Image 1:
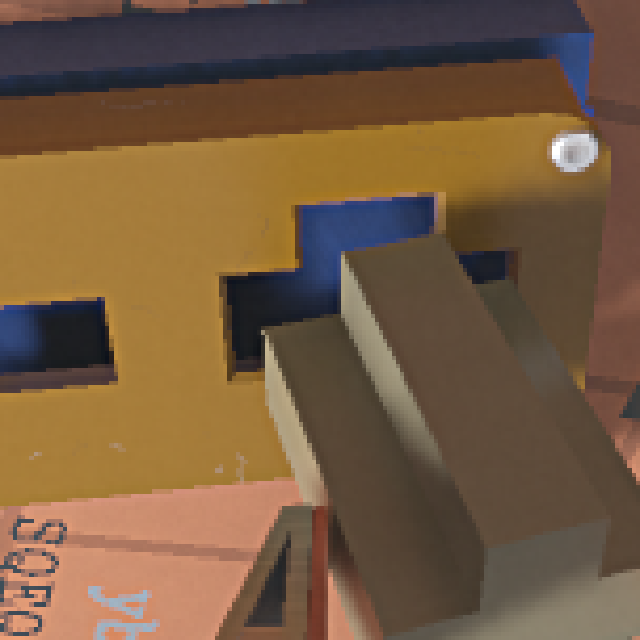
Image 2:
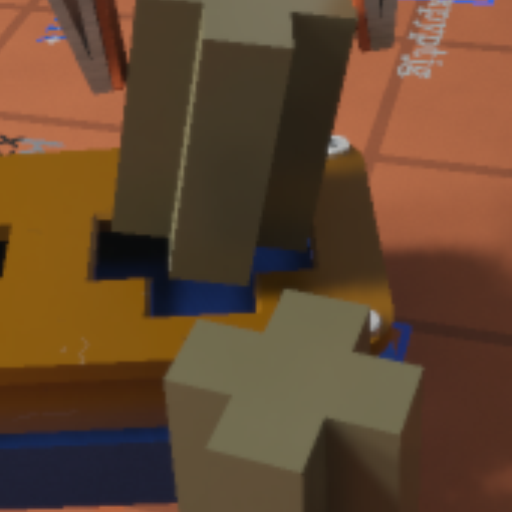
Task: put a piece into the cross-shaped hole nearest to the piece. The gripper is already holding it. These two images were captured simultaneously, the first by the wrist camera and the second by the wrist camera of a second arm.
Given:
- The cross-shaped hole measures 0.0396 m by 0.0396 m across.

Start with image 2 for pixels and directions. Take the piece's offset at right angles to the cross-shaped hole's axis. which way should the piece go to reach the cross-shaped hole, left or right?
left

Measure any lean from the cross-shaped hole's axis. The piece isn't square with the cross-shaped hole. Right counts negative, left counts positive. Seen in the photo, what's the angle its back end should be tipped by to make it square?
10.6°

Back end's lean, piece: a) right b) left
a

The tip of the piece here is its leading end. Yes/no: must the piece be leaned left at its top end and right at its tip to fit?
yes

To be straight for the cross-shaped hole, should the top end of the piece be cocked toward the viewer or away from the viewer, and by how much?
Away from the viewer, 3.0°

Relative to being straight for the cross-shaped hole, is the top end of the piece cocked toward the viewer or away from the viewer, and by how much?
Toward the viewer, 3.0°

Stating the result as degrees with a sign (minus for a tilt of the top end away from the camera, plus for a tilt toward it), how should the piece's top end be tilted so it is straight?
-3.0°
